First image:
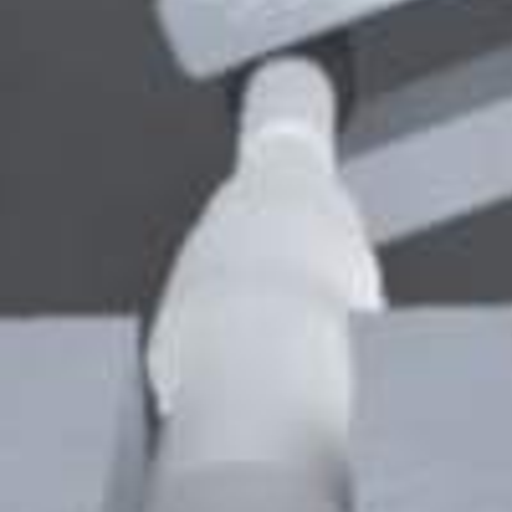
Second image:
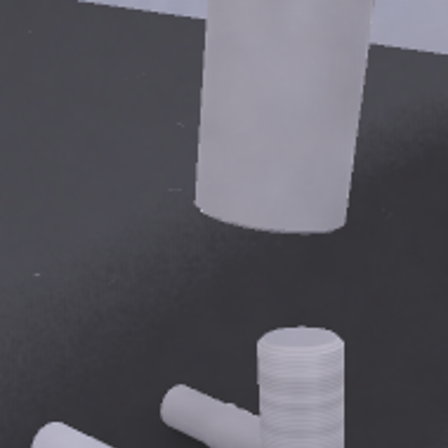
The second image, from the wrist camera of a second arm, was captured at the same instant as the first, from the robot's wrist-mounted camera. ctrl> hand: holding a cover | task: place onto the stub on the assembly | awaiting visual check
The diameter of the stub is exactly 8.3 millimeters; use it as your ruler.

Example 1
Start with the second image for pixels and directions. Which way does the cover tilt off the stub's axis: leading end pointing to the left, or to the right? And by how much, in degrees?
8° left
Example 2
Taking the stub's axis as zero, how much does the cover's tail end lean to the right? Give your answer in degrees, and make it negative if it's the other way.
8
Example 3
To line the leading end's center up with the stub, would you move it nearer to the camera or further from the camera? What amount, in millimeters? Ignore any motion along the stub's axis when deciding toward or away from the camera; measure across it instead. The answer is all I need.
1 mm nearer
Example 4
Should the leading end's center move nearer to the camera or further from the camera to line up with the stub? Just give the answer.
nearer
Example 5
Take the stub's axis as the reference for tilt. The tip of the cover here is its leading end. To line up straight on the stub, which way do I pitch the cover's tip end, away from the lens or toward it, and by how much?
Toward the lens, 3°
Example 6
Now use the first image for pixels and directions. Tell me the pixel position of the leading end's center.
(282, 243)
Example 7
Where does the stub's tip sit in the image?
(285, 172)
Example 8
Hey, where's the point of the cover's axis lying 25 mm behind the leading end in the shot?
(274, 305)
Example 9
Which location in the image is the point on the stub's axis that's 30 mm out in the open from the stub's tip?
(280, 290)
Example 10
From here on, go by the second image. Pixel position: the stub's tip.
(300, 336)
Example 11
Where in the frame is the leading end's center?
(270, 214)
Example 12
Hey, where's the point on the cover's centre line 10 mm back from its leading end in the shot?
(282, 96)
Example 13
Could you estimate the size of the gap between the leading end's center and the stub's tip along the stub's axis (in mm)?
11
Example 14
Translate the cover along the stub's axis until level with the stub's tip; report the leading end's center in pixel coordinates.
(274, 333)
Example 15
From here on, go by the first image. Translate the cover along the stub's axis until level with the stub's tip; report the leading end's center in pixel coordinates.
(284, 202)
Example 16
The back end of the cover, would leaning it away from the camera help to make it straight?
Yes
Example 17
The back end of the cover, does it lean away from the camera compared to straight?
No
